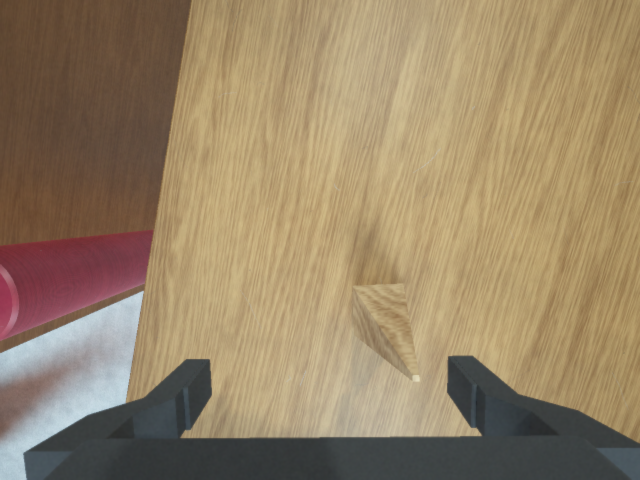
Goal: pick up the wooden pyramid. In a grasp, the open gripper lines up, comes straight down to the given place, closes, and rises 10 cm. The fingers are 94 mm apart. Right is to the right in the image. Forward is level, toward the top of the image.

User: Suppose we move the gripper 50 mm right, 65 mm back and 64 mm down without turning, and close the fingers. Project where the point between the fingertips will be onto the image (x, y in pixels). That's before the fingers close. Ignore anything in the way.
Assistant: [405, 416]

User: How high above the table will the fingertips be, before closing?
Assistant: 92 mm

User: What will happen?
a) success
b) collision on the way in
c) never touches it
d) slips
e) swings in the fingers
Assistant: c

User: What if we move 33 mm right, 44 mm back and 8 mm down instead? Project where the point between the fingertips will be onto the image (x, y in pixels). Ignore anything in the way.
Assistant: [403, 459]

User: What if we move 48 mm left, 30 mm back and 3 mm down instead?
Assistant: [214, 437]

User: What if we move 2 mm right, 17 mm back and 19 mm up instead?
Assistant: [333, 453]

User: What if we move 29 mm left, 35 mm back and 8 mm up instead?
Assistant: [251, 471]

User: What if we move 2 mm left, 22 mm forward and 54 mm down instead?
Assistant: [323, 286]

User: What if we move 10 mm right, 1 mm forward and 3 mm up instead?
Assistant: [353, 376]

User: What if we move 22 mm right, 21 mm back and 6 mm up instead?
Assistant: [386, 436]
